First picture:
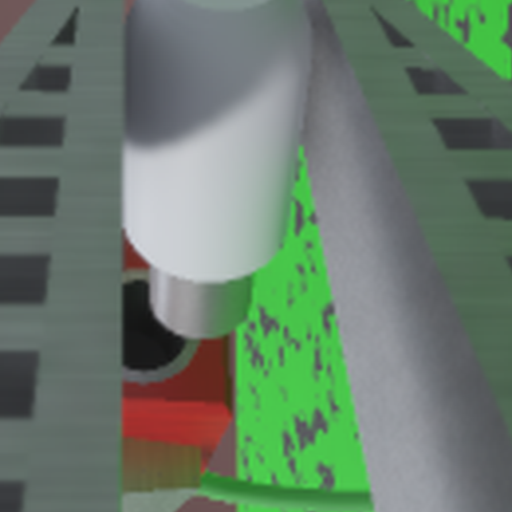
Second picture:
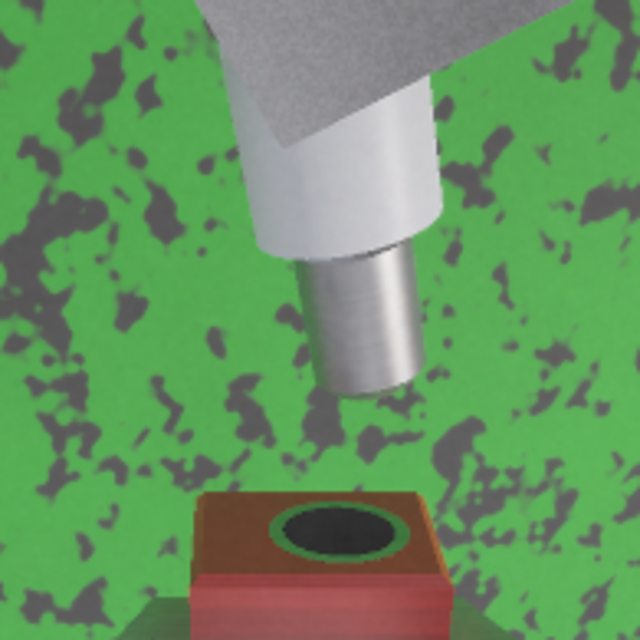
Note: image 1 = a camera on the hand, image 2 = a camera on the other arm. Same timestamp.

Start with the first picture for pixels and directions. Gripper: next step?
Tilt the grasped connector's back end 9 degrees right and 10 degrees toward the camera, pivoting on its leading end. Shift the grasped connector 4.9 mm left and 1.2 mm away from the camera. Then guide it straight in.
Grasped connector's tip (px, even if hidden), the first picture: x=199, y=304
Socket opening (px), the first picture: x=141, y=325
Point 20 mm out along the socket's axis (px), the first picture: x=166, y=242
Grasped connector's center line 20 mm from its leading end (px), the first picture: x=209, y=170
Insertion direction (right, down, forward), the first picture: [-0.12, 0.55, 0.83]
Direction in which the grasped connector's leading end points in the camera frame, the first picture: [-0.01, 0.71, 0.70]
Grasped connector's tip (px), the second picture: x=372, y=382
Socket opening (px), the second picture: x=339, y=531
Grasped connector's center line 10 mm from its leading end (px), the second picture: x=355, y=270
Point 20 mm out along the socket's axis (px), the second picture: x=350, y=304
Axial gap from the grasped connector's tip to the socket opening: 12.2 mm
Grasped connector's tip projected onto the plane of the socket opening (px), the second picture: x=363, y=510
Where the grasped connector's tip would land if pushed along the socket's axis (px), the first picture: x=182, y=351
